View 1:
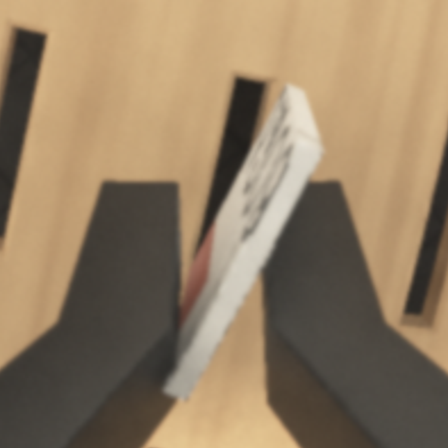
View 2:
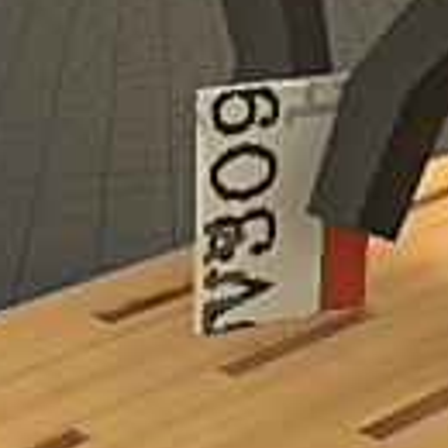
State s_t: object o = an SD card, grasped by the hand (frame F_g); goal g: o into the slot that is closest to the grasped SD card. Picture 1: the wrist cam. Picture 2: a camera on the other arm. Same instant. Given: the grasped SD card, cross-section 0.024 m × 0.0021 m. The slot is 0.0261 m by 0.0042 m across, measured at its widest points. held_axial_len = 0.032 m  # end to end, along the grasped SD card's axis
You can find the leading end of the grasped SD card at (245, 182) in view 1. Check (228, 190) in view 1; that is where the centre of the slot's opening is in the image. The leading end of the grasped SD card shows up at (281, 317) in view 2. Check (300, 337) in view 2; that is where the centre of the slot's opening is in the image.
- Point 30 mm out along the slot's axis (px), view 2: (287, 118)
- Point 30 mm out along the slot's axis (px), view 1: (253, 269)

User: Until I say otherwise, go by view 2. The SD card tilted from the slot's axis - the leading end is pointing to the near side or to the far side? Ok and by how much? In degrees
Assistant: Far side, 2 degrees

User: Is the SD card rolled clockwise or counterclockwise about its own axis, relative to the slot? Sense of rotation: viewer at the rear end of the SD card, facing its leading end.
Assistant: Clockwise

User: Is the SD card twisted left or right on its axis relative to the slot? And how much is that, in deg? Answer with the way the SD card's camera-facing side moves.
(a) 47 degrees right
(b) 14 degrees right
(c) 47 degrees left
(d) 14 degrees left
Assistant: d
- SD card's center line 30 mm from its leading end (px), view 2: (290, 97)
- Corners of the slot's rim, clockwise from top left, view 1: (235, 76), (272, 83), (222, 299), (186, 293)
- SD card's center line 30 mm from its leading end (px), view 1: (241, 270)
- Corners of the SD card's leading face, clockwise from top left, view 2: (194, 331), (356, 298), (364, 304), (201, 337)
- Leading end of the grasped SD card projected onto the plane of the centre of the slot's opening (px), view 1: (243, 176)

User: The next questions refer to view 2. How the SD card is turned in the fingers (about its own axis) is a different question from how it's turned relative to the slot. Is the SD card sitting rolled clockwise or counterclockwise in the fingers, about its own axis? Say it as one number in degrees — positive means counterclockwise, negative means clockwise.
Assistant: -26

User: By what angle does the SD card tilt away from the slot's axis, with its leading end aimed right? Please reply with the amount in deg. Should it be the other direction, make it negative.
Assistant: -5
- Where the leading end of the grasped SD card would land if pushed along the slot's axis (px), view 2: (283, 339)

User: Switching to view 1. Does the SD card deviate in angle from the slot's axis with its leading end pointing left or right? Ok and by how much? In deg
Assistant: Right, 5 degrees

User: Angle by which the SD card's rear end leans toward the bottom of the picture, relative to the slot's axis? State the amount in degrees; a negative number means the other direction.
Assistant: 1
